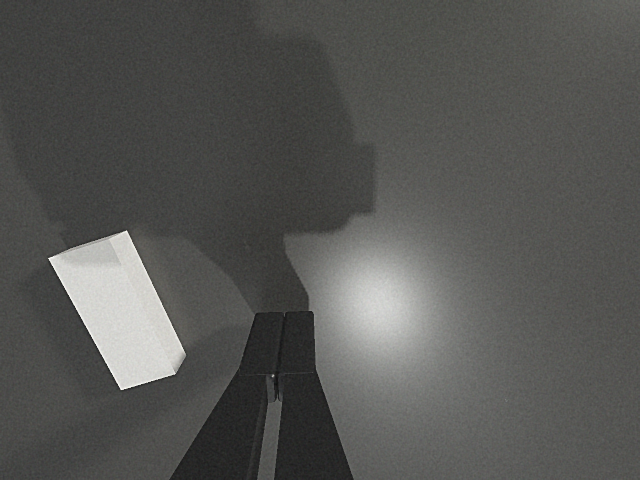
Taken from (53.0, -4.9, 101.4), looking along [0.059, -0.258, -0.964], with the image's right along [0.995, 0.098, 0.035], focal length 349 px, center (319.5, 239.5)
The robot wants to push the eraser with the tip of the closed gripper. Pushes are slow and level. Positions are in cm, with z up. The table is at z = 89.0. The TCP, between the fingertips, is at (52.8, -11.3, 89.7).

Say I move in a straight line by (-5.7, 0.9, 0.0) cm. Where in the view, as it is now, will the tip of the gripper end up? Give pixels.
(124, 288)

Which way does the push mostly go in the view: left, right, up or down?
left

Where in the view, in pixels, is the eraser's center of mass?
(123, 311)

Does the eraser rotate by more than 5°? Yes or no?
Yes
